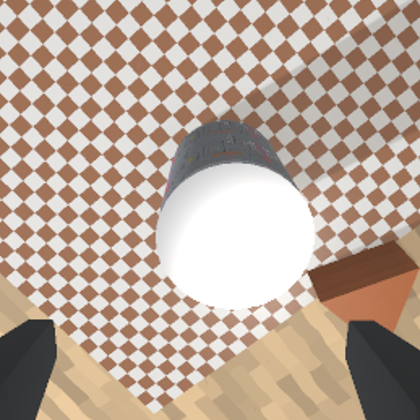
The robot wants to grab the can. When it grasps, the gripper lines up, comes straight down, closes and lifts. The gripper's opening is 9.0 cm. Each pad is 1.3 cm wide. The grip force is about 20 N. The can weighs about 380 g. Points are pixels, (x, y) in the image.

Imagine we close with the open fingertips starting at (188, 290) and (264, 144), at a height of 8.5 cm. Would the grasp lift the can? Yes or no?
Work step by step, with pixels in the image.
Way in: clear.
The fingers overlap it by 2.5 cm from their tips.
Width at the pads: 7.3 cm
Once gripped, the pads press on it head-on.
Weight: about 380 g
Center of mass: (228, 199), 0.3 cm horizontally from the middle of where it's gripped
The pads can hold that.
Answer: Yes
